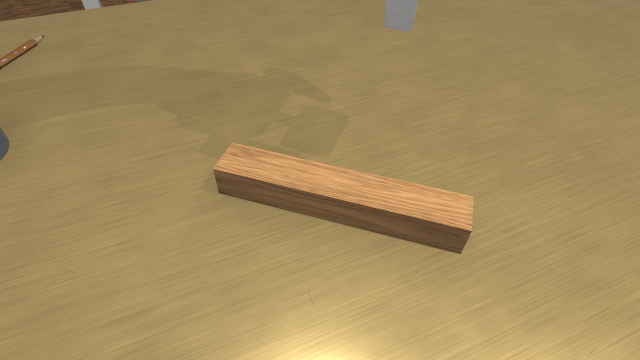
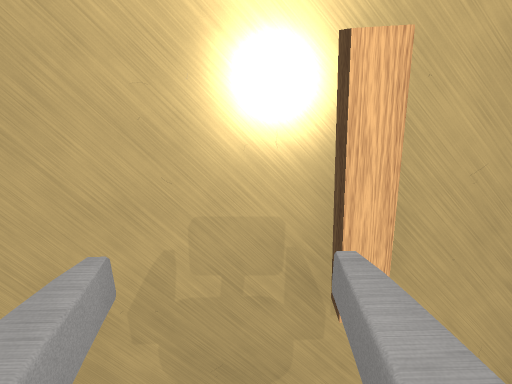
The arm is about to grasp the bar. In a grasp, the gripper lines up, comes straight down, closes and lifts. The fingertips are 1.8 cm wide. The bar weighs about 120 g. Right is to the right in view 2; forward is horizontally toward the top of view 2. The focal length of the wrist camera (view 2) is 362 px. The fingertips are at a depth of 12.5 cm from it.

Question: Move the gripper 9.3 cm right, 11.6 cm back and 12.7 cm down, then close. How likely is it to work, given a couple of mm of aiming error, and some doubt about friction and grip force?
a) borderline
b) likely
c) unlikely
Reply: b
